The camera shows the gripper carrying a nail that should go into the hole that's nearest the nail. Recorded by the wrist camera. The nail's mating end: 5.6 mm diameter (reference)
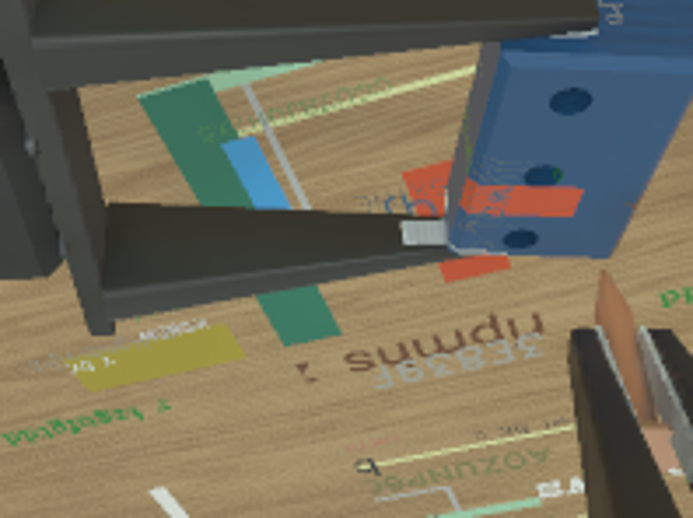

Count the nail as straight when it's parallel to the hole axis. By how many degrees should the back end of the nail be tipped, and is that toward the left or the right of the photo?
2°, toward the left.
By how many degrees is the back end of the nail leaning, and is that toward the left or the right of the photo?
2°, toward the right.
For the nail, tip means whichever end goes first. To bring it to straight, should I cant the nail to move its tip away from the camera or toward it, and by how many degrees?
Tip toward the camera, 9°
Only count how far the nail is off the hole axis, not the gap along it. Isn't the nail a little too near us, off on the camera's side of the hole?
Yes
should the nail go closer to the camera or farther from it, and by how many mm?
farther from the camera, 3.1 mm
